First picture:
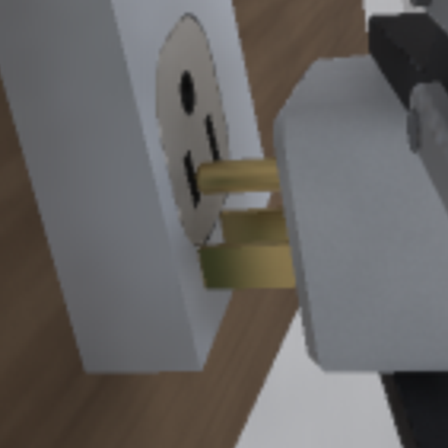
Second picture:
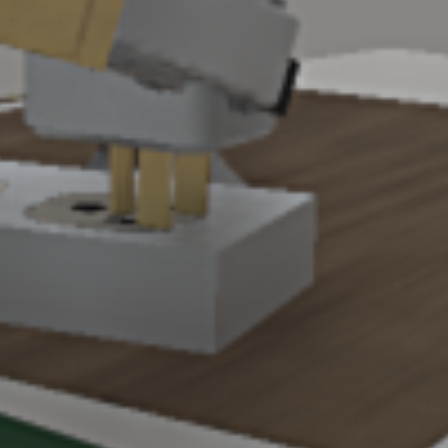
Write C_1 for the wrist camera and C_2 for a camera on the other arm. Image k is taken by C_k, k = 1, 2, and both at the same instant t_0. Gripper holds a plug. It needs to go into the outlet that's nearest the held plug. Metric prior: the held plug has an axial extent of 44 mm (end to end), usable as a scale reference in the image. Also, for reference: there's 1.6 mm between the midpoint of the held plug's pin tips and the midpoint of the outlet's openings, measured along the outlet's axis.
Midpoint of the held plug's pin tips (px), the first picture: (206, 216)
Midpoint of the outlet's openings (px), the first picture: (195, 128)
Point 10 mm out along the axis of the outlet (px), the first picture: (260, 123)
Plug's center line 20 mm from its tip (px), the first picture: (341, 209)
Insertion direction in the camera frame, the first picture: [-0.94, 0.09, 0.33]
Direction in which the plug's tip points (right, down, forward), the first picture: [-0.94, 0.09, 0.32]
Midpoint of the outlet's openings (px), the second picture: (116, 211)
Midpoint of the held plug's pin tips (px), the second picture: (149, 217)
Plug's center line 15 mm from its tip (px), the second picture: (150, 135)
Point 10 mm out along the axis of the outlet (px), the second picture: (117, 158)
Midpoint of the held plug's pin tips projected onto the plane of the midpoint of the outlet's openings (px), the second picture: (149, 226)
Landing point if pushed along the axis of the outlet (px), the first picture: (196, 217)

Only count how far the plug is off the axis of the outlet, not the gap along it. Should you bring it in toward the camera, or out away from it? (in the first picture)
Out away from it

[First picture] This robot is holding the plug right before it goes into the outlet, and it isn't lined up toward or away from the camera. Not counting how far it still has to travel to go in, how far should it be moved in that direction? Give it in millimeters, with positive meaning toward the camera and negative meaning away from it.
-2 mm

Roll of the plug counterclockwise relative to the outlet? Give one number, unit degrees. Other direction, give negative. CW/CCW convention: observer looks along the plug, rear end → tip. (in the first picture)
-7.4

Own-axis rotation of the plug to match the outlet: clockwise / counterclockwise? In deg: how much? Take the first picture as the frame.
7.4° counterclockwise

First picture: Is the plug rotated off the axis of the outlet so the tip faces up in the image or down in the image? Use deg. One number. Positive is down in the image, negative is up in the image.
0.1

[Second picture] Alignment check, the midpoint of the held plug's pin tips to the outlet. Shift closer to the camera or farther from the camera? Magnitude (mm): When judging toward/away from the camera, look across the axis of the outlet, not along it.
12 mm farther

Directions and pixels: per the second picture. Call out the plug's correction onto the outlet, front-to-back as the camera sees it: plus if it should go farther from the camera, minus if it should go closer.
+12 mm
